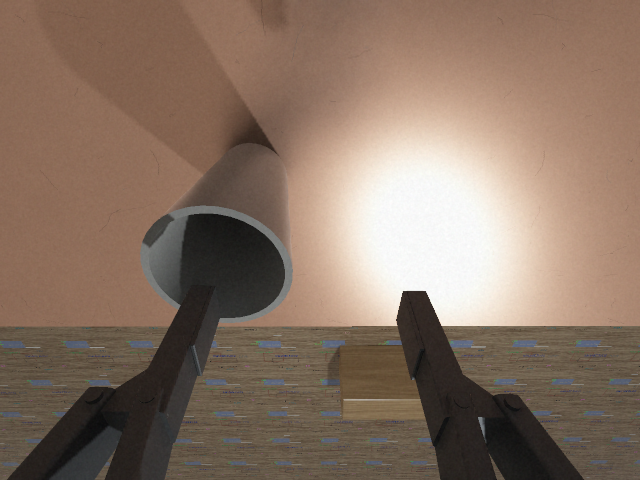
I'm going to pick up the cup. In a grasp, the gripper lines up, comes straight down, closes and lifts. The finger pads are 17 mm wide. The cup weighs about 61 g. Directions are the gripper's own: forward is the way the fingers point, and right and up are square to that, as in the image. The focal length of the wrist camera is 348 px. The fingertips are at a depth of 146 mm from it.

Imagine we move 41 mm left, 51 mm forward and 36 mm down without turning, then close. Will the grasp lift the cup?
No.

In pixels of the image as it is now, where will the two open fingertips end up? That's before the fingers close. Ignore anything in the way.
(176, 282) and (304, 285)
